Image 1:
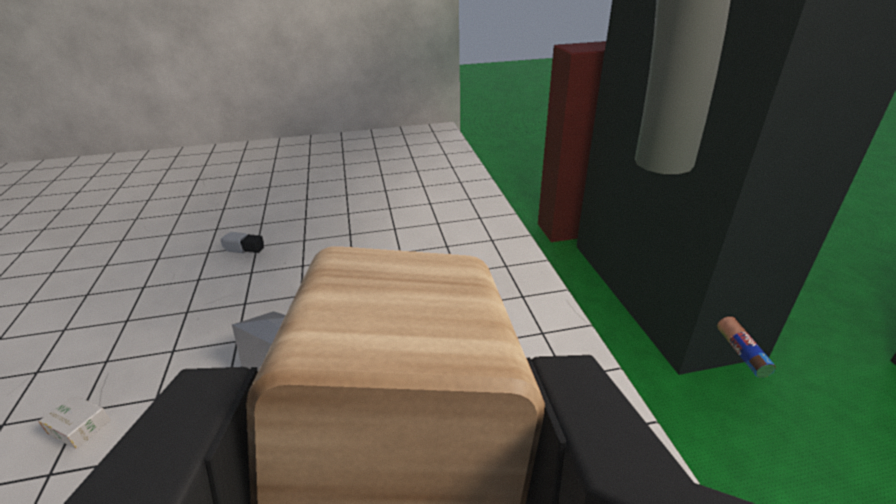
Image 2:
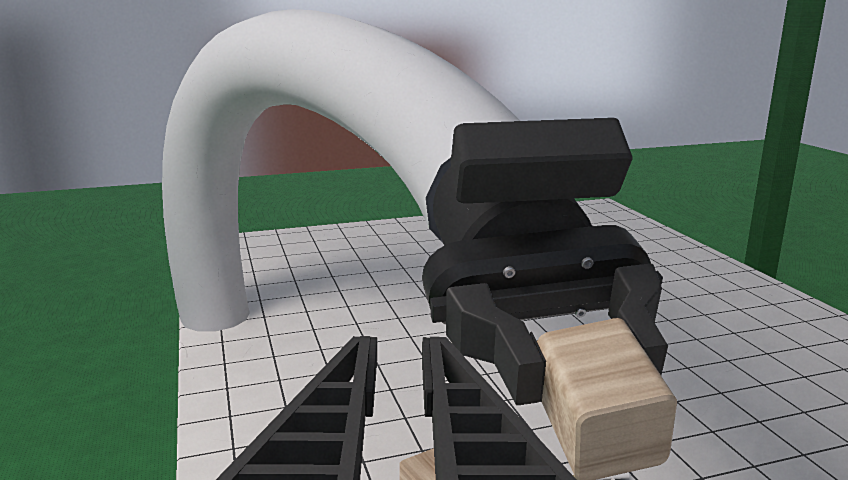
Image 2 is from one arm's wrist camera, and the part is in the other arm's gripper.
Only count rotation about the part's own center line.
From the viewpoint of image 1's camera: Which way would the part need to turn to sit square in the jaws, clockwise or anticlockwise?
anticlockwise
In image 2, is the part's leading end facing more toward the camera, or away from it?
toward
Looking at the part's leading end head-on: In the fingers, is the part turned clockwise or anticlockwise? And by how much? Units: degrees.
5° anticlockwise
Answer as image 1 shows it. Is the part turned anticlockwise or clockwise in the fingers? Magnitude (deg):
5° clockwise
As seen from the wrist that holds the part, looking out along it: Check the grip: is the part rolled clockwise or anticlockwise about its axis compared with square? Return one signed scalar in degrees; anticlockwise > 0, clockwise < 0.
-5
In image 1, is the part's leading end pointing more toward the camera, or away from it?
away
